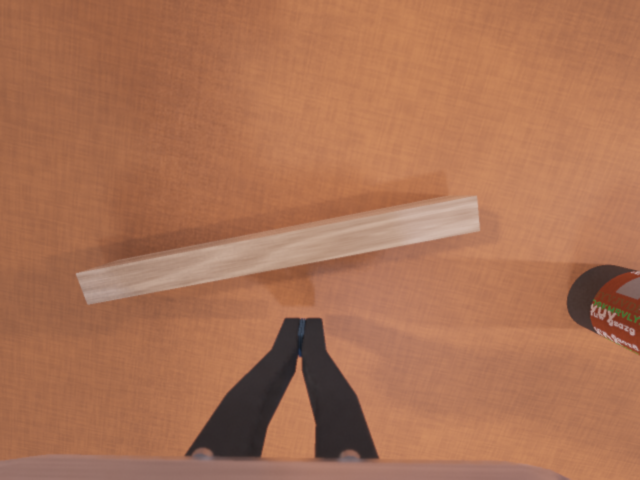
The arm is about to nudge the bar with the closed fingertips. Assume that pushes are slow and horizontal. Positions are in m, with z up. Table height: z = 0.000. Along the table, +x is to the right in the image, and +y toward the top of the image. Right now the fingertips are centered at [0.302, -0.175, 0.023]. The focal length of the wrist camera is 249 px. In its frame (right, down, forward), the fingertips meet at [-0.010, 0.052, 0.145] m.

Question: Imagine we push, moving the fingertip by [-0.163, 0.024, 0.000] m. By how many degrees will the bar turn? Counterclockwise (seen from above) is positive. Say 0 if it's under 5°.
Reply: 0
